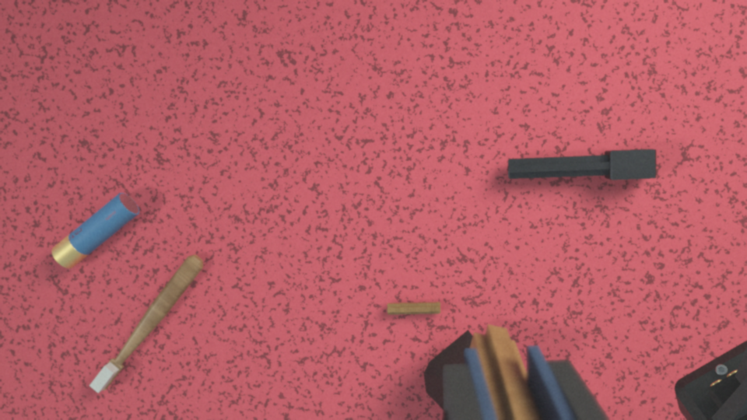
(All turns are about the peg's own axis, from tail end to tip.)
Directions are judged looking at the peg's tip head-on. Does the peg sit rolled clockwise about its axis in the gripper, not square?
no

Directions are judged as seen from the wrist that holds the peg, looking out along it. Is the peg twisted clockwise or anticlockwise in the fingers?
clockwise

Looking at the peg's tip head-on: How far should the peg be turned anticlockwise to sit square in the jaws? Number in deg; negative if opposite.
-14.9
